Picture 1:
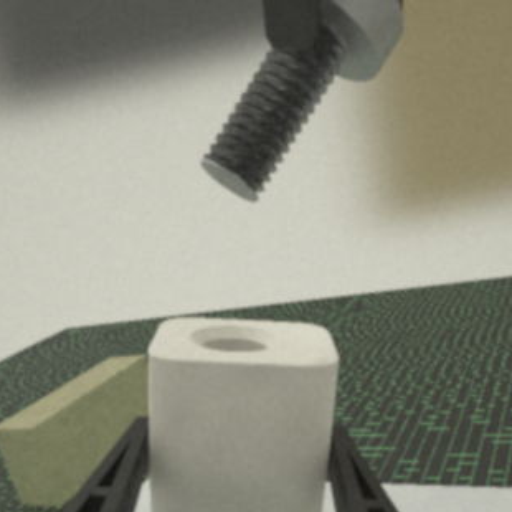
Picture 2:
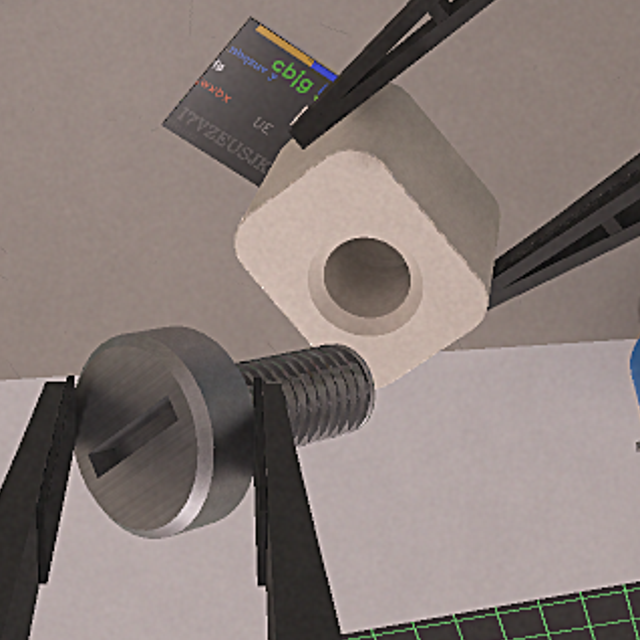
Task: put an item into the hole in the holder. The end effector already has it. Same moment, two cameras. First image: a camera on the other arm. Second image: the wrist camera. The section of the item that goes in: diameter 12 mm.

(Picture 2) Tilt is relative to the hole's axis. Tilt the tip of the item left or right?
Left

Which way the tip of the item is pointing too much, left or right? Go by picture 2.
It points too much to the right.

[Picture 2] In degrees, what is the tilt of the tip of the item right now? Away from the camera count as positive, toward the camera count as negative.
+6°

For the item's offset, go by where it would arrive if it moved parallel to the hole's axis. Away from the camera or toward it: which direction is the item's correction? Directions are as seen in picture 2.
Toward the camera.

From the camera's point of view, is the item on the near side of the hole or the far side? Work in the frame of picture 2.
The far side.

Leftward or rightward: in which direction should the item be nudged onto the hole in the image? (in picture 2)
Leftward
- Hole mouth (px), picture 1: [234, 337]
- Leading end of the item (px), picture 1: [228, 183]
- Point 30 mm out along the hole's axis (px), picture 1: [242, 165]
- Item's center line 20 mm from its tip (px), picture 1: [292, 80]
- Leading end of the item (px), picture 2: [340, 388]
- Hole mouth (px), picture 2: [365, 283]
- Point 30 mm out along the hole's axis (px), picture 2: [332, 382]
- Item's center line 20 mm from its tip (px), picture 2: [235, 413]
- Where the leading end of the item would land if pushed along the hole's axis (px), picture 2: [369, 299]
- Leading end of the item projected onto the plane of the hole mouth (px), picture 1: [222, 335]
